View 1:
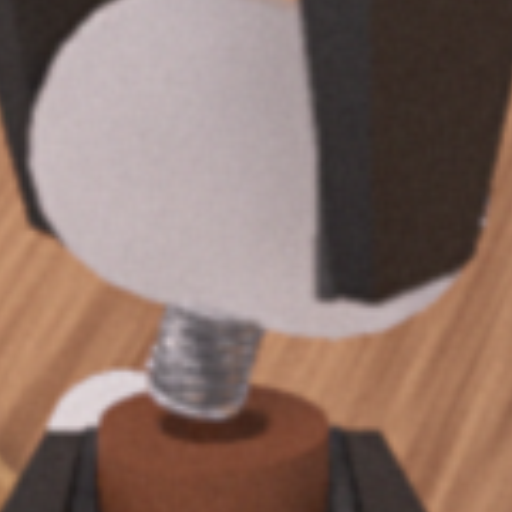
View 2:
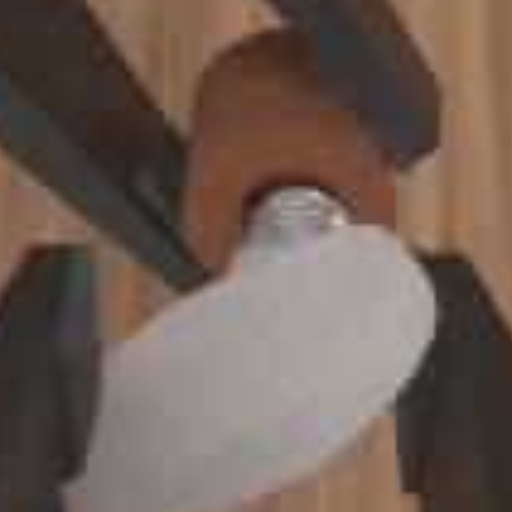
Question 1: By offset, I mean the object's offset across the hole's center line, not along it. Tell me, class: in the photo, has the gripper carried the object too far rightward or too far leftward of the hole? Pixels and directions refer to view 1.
It has carried it too far leftward.
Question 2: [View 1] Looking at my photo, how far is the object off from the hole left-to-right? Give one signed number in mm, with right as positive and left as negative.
-2 mm
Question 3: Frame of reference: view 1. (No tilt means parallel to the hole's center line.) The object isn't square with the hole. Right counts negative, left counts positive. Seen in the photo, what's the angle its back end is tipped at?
-15°
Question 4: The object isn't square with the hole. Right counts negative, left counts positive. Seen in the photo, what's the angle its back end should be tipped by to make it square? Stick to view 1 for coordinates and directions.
15°
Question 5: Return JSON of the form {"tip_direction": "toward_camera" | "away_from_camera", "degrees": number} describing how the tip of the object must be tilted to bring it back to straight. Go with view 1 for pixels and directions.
{"tip_direction": "toward_camera", "degrees": 10}
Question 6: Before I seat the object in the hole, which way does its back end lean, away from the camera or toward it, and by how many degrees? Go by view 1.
Toward the camera, by 10 degrees.
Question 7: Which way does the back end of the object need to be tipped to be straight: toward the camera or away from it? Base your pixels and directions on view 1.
The back end needs to be tipped away from the camera.
